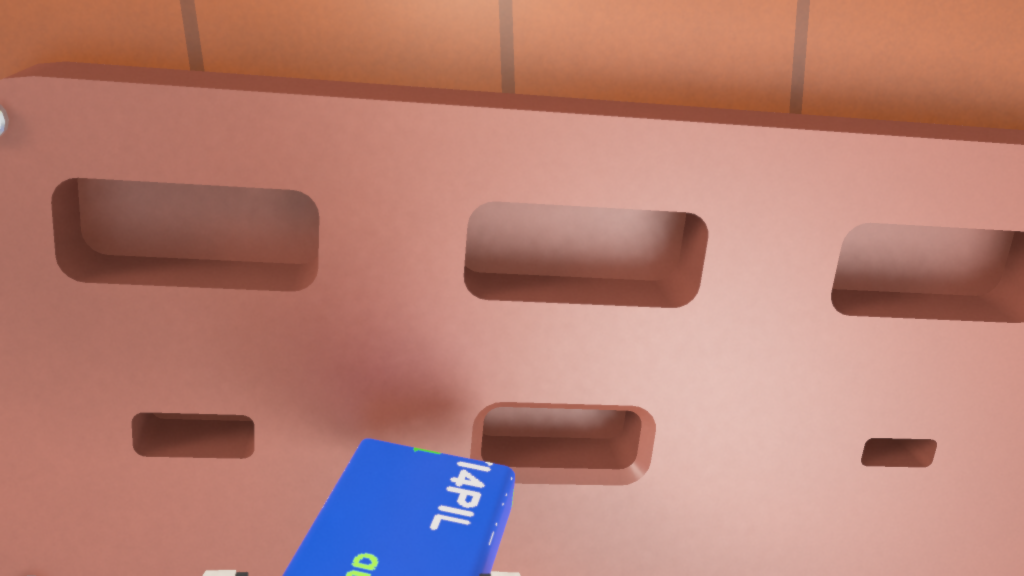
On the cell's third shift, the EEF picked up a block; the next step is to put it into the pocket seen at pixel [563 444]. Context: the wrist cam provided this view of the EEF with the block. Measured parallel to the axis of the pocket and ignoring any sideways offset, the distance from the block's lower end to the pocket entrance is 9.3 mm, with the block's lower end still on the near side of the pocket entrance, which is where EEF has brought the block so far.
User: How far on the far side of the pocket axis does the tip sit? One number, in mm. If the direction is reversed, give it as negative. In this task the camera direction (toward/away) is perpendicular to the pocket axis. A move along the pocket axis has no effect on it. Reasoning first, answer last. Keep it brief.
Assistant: Tip at (435, 475), pocket at (563, 444)
Gap along the axis ≈ 9.3 mm
Pushed straight in, it lands at (433, 440)
Its miss has a component of 29.3 px towards the camera
Scale that way ≈ 5.96 px/mm
Offset = 29.3 / 5.96 = 4.9 mm
Final answer: -4.9
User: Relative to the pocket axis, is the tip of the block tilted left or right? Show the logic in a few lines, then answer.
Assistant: Tip at (435, 475)
10 mm back along its center line: (414, 523)
If it were straight, that would be at (438, 517)
The difference has a component of 25.7 px left
At about 7.93 px/mm, that's 25.7 / 7.93 = 3.2 mm
Its rear end leans asin(3.2 / 10) = 19° that way, so its tip points right
Final answer: right
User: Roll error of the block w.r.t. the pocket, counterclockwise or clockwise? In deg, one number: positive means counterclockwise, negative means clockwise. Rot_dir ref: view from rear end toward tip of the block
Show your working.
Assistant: Across its tip, its midline runs from (359, 459) to (513, 491)
Matched to the pocket, that would run from (359, 459) to (513, 491)
So it's rolled about 0°
Final answer: 0
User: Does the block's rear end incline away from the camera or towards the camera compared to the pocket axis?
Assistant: away
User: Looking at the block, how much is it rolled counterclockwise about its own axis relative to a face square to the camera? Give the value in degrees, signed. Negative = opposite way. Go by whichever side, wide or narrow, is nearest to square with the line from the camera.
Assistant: 16
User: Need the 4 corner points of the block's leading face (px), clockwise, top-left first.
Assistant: (360, 436), (516, 467), (511, 514), (359, 482)
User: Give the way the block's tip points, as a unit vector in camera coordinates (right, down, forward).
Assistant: [0.21, -0.44, 0.87]
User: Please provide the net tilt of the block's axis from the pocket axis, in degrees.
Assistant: 19
